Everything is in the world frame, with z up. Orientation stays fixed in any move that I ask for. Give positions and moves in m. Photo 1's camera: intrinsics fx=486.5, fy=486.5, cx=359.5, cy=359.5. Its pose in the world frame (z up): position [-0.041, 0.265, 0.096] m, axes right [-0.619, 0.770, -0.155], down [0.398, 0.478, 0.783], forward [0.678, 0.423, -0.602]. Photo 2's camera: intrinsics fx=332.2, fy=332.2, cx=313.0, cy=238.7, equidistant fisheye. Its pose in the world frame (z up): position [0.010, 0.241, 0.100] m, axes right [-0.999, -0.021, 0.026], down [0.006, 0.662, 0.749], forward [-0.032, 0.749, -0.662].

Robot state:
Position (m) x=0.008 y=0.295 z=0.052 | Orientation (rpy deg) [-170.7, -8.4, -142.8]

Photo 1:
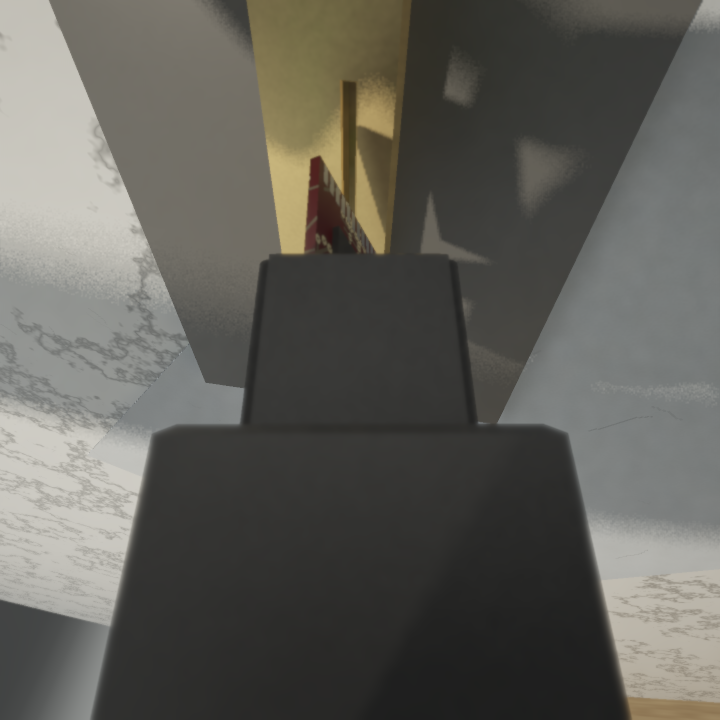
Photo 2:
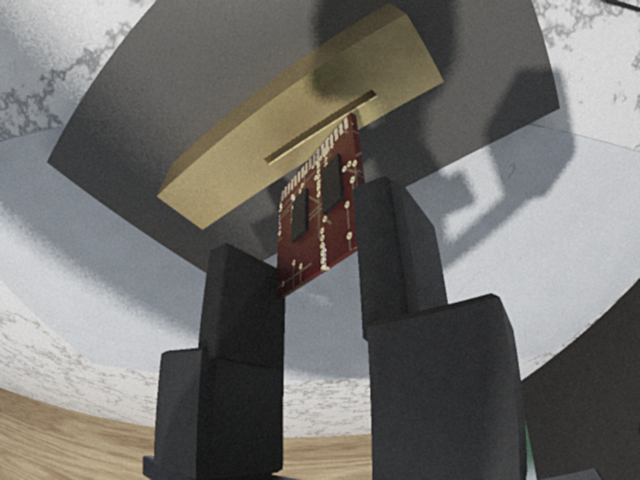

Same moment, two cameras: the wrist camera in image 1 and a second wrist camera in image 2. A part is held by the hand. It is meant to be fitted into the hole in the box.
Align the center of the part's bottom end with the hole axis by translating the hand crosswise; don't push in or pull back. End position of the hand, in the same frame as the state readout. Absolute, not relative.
x=0.007 y=0.290 z=0.052
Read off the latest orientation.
[-170.7, -8.4, -142.8]
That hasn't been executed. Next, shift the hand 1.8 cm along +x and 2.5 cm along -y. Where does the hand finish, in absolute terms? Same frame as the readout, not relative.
x=0.026 y=0.270 z=0.052
